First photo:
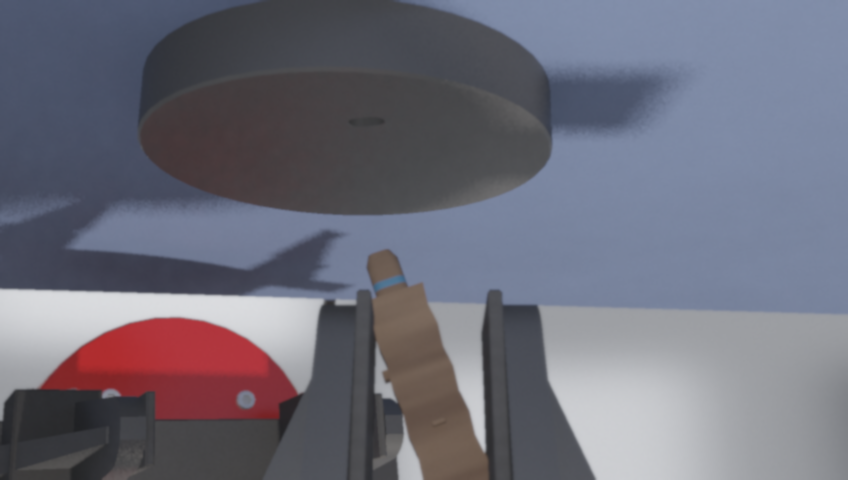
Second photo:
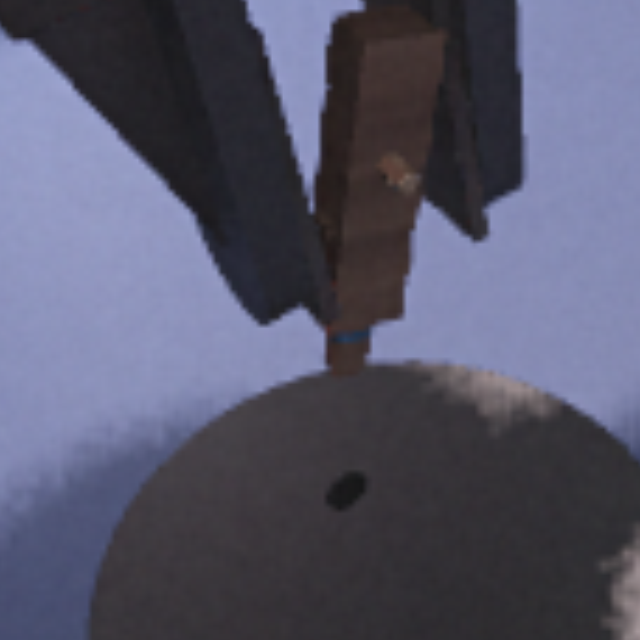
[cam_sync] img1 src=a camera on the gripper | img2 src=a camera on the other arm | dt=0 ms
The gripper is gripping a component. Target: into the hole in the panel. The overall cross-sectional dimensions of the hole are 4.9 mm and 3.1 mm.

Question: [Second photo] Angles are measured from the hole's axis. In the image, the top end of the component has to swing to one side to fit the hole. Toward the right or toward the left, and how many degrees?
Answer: Toward the left, 14°

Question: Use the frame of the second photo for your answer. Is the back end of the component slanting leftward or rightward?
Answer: It slants rightward.

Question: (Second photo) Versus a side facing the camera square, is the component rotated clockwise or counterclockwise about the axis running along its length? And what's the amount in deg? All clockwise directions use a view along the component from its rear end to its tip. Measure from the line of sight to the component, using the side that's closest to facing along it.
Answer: Can't tell exactly from this view: probably between 11° counterclockwise and 47° counterclockwise. I'd look again from closer, or from another side.

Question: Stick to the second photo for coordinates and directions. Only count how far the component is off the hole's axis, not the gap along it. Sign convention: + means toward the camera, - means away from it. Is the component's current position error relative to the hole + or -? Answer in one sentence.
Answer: The error is -.

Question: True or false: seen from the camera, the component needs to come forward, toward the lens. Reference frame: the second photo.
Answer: True

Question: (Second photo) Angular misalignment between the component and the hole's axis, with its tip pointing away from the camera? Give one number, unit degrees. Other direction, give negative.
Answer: -15

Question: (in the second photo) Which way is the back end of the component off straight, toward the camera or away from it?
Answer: Away from the camera, by 15°.

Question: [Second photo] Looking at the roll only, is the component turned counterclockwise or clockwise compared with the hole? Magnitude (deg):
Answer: 16° clockwise
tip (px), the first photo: (378, 253)
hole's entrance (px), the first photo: (366, 122)
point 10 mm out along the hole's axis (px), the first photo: (365, 193)
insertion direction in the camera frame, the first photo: [0.00, -0.97, 0.25]
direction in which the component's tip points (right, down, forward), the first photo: [-0.33, -0.87, 0.36]
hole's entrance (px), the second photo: (347, 490)
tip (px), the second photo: (344, 370)
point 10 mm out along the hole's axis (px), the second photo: (336, 432)
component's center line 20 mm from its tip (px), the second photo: (371, 166)
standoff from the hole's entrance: 18.1 mm
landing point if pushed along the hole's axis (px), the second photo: (363, 482)
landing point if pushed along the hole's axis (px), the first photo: (380, 122)
